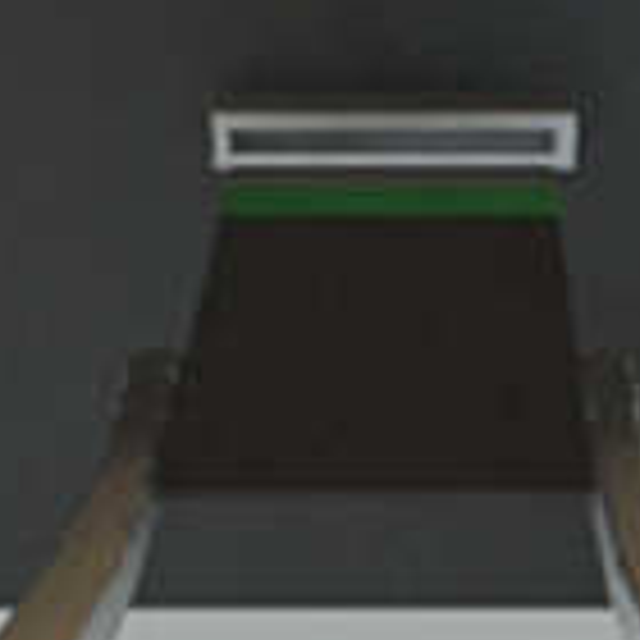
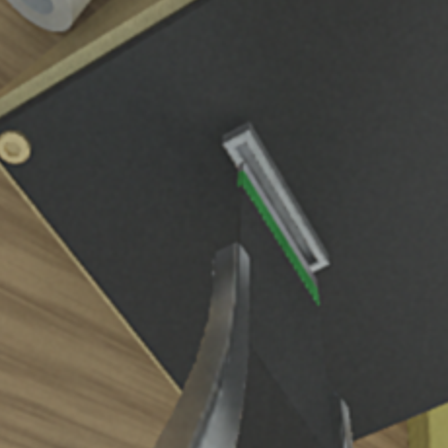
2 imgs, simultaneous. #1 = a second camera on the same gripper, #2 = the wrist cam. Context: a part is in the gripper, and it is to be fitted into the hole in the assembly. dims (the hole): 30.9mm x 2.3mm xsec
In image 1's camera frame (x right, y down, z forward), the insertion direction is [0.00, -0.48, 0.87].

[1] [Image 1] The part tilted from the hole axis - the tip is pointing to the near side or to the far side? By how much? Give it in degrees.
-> 0°
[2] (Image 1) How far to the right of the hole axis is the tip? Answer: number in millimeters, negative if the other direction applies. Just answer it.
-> 0.0
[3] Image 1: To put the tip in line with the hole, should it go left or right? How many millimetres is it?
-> 0.0 mm
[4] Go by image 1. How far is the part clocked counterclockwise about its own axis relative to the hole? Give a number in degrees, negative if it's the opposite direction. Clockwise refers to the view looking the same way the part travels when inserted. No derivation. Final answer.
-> 0
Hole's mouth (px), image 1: [393, 142]
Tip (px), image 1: [392, 170]
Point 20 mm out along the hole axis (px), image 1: [388, 232]
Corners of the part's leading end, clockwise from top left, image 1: [231, 165], [552, 165], [552, 176], [232, 176]
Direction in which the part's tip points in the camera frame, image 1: [0.00, -0.48, 0.87]
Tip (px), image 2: [279, 223]
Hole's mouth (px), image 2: [278, 208]
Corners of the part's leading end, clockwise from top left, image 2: [239, 164], [244, 161], [315, 277], [310, 280]
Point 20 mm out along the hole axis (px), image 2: [280, 257]
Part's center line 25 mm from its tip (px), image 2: [282, 291]
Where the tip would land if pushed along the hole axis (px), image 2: [278, 208]
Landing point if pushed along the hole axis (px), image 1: [393, 142]
